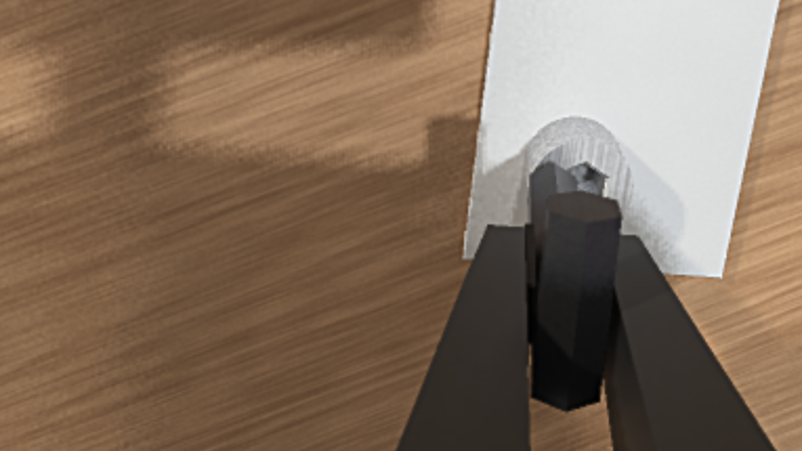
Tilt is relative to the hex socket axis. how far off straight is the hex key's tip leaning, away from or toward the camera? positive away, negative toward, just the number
+4.1°

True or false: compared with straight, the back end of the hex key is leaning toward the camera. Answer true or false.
true

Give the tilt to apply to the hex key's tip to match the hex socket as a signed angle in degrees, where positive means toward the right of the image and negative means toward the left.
-2.9°

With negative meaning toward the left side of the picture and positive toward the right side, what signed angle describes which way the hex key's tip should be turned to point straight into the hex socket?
-2.9°

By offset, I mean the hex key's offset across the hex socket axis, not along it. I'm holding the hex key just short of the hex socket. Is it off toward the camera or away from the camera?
It's off toward the camera.

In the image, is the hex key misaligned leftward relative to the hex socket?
Yes

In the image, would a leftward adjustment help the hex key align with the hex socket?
No

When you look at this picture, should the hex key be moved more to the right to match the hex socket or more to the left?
right
